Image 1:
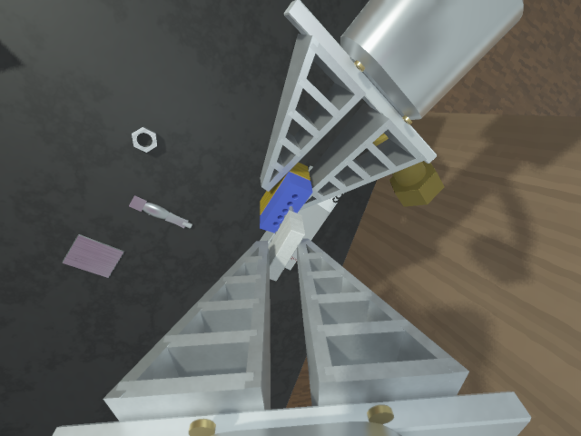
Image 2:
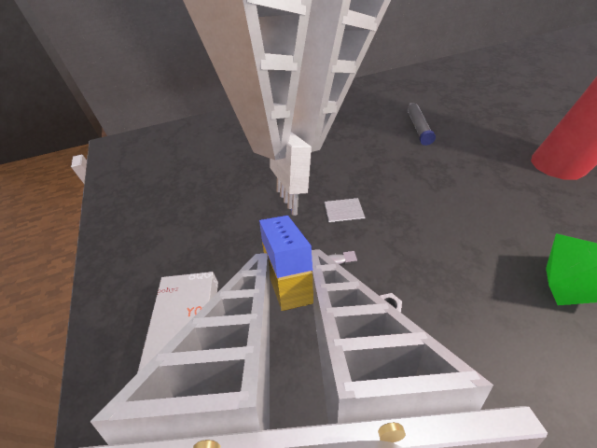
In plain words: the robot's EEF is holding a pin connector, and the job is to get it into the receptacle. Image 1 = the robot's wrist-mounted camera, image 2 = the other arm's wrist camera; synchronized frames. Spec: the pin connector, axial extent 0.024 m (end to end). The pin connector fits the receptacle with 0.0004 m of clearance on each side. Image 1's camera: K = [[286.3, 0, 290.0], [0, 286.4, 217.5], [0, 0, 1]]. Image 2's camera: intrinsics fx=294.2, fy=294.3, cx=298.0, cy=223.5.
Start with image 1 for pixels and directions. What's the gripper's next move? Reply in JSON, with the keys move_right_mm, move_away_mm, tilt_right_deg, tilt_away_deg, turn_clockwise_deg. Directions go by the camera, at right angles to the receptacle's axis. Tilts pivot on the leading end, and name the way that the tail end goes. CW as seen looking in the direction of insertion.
{"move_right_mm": 2.2, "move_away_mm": 1.5, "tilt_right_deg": 0, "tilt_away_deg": 11, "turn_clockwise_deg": 2}
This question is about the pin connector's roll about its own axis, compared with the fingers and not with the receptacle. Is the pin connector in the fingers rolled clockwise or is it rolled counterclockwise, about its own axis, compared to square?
clockwise
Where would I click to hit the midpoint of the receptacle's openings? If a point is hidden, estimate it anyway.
(285, 211)
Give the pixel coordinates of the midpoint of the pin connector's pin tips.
(281, 225)
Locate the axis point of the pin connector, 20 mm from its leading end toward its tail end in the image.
(282, 251)
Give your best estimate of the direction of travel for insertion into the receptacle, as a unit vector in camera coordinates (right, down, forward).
[-0.07, -0.68, 0.73]
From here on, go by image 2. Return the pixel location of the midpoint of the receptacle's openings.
(282, 231)
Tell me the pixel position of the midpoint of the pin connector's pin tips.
(286, 201)
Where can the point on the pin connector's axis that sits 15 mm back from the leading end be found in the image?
(287, 161)
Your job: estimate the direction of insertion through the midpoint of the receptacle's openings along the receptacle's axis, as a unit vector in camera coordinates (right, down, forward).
[0.08, 0.93, 0.37]
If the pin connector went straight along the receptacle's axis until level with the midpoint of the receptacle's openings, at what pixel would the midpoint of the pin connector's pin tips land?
(289, 230)
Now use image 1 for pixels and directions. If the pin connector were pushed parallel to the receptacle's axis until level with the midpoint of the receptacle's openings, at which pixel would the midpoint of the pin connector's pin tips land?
(280, 209)
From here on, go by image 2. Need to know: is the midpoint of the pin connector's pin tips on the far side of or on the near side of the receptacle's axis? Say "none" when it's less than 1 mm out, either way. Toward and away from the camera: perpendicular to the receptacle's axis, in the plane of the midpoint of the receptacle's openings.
none
